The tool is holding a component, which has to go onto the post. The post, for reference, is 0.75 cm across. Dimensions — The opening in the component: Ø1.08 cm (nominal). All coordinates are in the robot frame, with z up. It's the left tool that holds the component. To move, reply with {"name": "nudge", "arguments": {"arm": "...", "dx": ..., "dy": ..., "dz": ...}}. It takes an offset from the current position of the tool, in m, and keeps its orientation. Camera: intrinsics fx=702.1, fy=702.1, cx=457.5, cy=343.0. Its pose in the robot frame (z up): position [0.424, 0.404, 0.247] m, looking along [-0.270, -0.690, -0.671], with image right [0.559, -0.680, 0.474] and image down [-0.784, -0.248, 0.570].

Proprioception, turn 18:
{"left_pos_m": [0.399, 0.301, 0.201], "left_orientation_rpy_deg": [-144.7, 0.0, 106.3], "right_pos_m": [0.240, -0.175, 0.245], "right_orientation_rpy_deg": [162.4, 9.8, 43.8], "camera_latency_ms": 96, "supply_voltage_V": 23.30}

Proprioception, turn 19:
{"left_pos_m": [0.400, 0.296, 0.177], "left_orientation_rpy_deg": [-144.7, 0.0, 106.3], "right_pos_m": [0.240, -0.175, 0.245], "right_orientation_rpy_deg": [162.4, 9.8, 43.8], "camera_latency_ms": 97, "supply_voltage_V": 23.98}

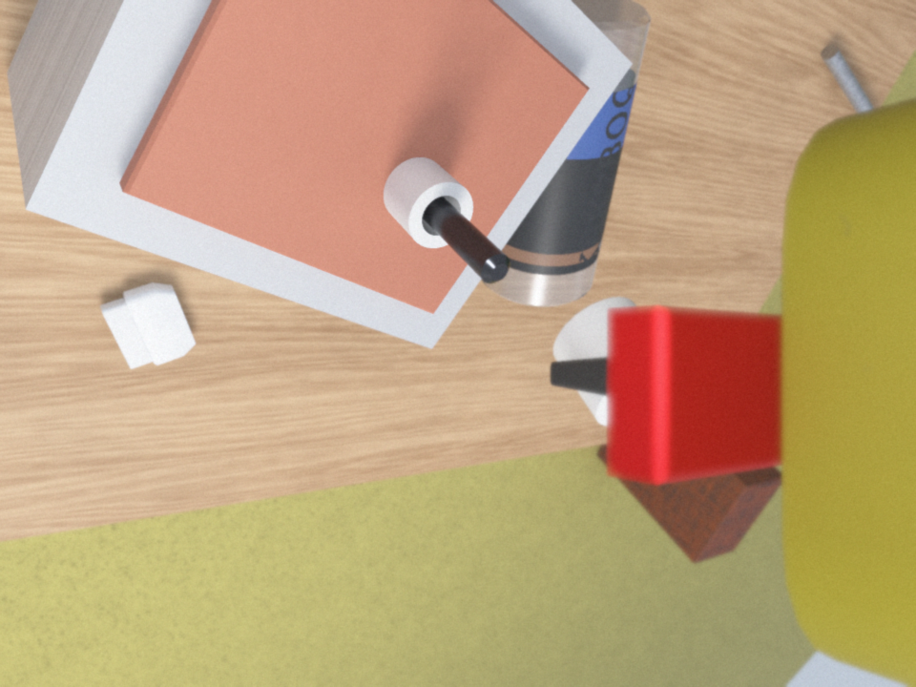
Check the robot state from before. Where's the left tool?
[0.400, 0.296, 0.177]

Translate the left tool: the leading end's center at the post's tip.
{"name": "nudge", "arguments": {"arm": "left", "dx": -0.005, "dy": -0.001, "dz": -0.030}}

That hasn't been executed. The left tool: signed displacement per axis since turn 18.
[0.001, -0.005, -0.024]

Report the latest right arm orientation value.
[162.4, 9.8, 43.8]
